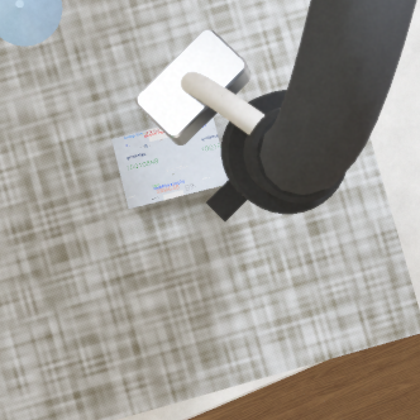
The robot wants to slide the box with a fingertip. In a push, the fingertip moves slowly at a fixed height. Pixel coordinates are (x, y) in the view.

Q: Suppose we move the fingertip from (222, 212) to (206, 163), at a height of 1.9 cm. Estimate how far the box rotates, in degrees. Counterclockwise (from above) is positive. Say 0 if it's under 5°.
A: 28
